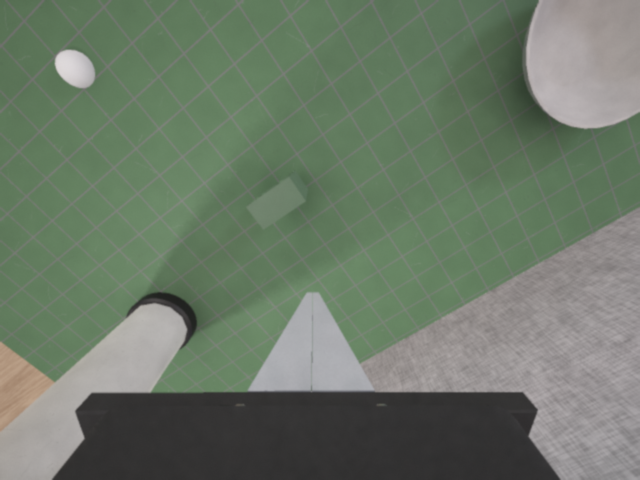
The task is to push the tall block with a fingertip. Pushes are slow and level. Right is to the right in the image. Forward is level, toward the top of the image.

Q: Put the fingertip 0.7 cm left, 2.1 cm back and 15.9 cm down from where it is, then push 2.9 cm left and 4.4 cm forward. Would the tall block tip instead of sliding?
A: Yes.
